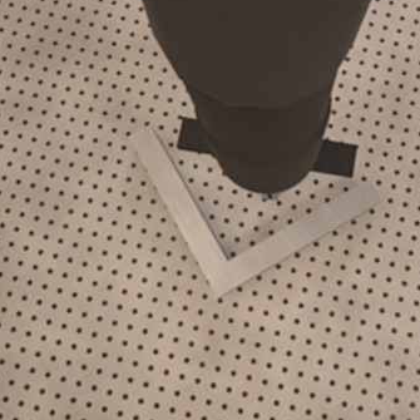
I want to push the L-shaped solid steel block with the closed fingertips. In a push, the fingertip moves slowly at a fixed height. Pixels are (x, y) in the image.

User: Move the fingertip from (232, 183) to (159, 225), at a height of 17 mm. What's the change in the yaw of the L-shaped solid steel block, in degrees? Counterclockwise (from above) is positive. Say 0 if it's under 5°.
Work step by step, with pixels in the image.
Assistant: In the image, it goes mostly left.
The center of mass is at (241, 220).
The push's line passes above the center of mass.
Pushing left, above the center of mass, turns it counterclockwise.
Answer: 16
